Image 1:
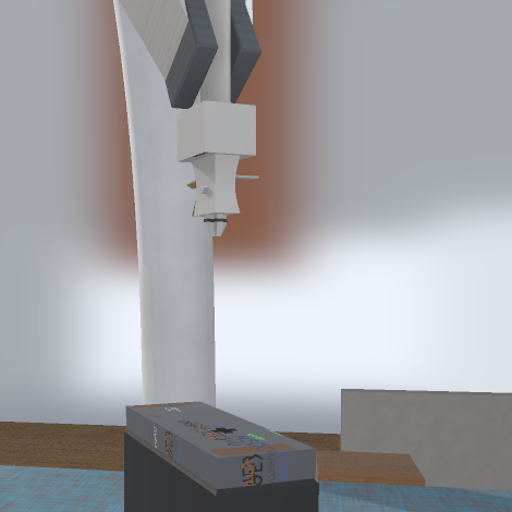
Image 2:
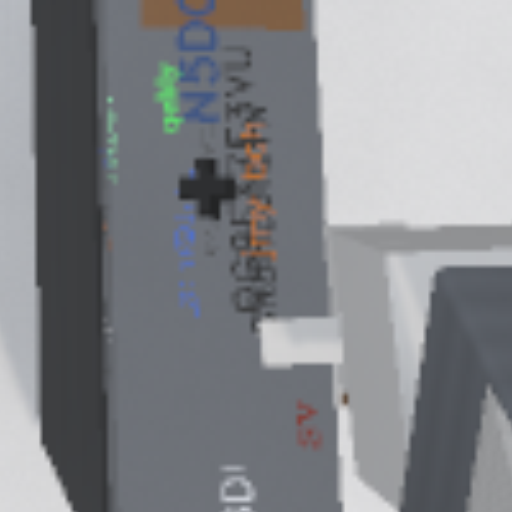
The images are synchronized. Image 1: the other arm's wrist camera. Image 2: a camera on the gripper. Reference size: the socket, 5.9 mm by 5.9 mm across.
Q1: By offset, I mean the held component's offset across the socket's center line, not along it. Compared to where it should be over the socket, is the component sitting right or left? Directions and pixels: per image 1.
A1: left
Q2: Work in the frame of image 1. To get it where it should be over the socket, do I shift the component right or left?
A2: right
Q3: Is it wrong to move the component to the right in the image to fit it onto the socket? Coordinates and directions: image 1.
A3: No
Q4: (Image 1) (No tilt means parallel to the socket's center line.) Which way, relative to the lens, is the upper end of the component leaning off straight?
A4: Toward the lens
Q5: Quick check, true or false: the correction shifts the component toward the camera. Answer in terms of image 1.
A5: True
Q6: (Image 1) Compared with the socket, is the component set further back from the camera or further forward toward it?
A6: Further back
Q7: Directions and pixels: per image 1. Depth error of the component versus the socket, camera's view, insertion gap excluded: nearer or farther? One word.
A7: farther
